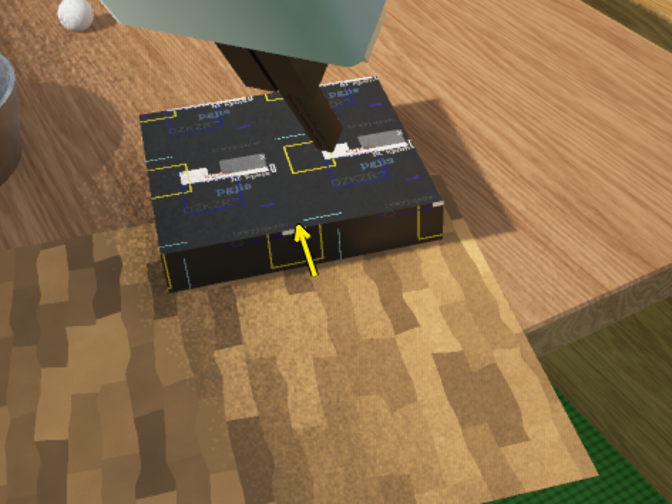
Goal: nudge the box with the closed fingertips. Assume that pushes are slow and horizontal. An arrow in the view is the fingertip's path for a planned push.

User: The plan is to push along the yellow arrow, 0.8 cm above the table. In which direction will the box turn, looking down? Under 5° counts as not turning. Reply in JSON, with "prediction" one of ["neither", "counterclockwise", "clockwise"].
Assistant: {"prediction": "neither"}
